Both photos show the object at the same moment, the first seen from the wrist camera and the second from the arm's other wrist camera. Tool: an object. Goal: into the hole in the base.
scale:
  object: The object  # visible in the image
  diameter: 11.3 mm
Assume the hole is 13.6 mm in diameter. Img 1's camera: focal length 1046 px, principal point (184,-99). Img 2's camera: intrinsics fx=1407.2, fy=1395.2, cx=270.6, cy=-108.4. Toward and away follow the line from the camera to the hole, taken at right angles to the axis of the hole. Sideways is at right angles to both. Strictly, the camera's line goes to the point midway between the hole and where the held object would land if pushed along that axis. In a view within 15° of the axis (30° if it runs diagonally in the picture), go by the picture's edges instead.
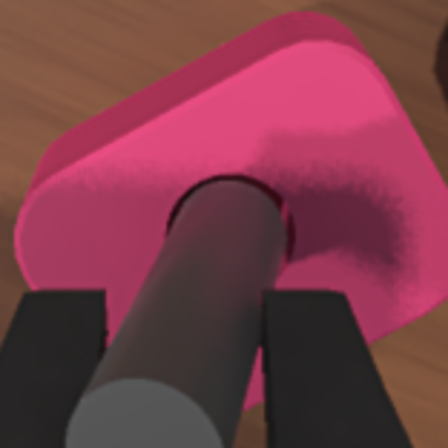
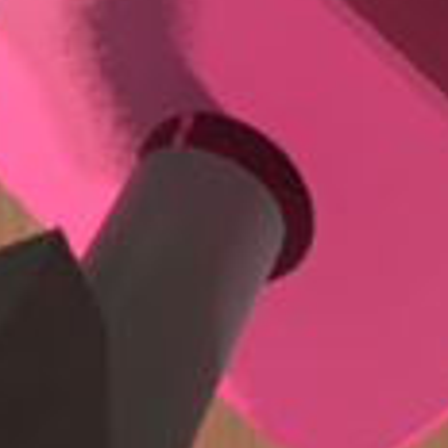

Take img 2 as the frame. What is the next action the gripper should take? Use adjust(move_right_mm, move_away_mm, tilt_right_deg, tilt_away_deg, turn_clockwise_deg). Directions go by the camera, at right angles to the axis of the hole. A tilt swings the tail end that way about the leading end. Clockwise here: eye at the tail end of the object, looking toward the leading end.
adjust(0.5, -0.7, -10, -6, 0)
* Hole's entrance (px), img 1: (230,236)
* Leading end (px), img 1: (231,233)
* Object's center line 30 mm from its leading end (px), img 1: (164,404)
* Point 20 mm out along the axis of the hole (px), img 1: (240,337)
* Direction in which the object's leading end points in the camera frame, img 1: [0.21, -0.12, 0.97]
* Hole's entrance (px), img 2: (223,199)
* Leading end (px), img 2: (204,211)
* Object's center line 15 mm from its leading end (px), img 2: (114,386)
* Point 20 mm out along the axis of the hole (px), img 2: (67,384)
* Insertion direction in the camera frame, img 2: [0.41, -0.34, 0.85]
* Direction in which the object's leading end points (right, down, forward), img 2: [0.32, -0.52, 0.80]
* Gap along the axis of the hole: 1.3 mm
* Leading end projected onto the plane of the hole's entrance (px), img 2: (212,200)
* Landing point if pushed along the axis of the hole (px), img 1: (230,228)
